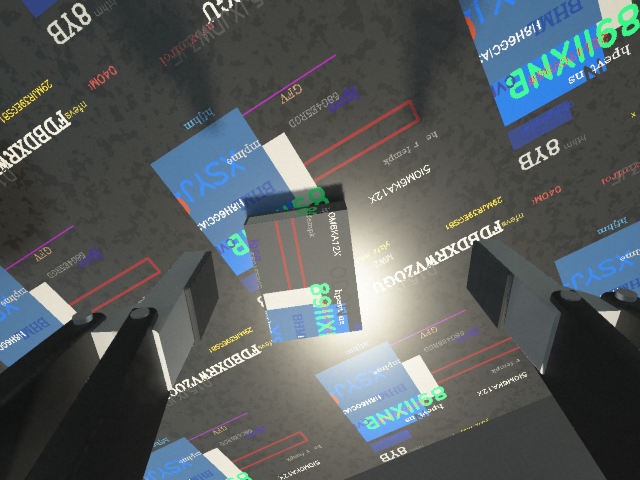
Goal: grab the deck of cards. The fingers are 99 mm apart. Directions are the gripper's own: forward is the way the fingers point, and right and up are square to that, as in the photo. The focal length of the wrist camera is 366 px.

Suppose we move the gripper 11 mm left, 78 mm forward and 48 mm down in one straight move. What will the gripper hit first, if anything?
Nothing
